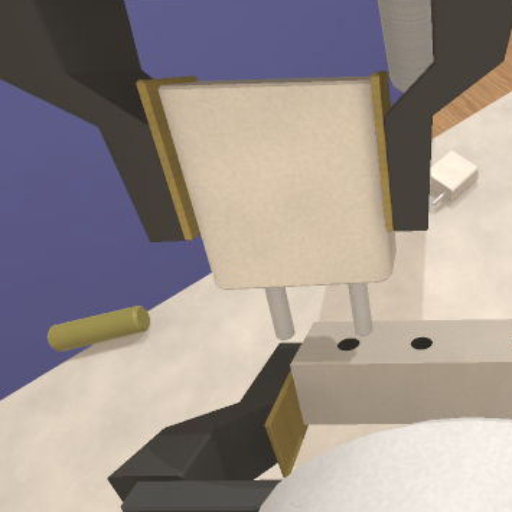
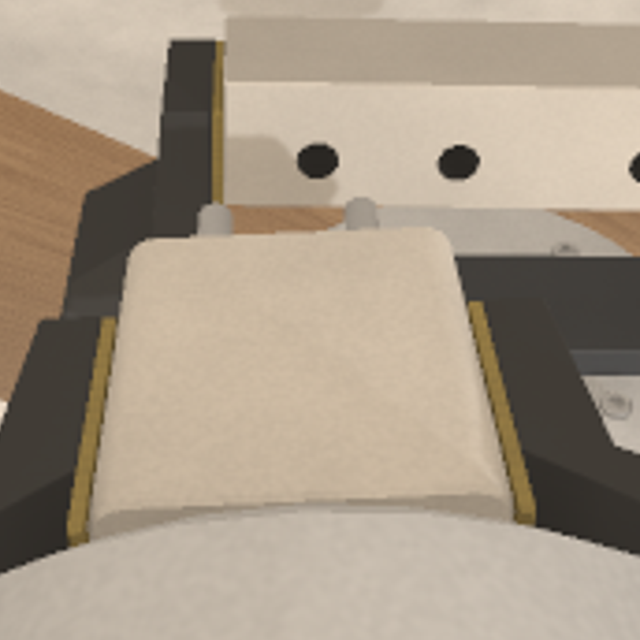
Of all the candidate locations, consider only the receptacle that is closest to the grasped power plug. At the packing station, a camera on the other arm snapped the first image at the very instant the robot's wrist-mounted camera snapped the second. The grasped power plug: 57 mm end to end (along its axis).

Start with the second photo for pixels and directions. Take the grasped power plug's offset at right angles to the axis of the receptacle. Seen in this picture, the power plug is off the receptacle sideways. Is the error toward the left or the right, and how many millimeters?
Toward the left, 14.0 mm
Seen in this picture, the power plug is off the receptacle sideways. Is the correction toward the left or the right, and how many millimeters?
Toward the right, 14.0 mm
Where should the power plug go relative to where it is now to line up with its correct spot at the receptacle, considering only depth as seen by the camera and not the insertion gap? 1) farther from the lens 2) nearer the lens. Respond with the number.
2
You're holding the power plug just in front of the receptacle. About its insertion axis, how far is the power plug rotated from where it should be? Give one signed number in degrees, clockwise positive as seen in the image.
-4.0°
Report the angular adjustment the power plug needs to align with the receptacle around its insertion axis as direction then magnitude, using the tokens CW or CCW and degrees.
CW 4.0
